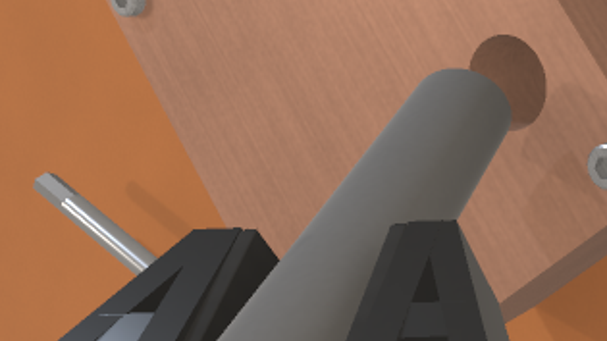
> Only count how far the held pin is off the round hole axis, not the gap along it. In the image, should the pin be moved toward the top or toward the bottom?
Top
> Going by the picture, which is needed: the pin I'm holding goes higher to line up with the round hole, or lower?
higher
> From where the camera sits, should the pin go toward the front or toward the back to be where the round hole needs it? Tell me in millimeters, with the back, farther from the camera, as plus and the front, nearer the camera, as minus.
-2.5 mm
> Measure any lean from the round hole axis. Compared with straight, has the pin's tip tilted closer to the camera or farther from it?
Farther from the camera.
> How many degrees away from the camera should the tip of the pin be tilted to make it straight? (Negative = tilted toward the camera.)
-16°
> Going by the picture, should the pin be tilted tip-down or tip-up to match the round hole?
tip-down
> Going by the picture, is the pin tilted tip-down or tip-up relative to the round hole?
tip-up
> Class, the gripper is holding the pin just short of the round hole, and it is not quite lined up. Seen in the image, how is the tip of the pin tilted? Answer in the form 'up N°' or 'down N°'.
up 24°
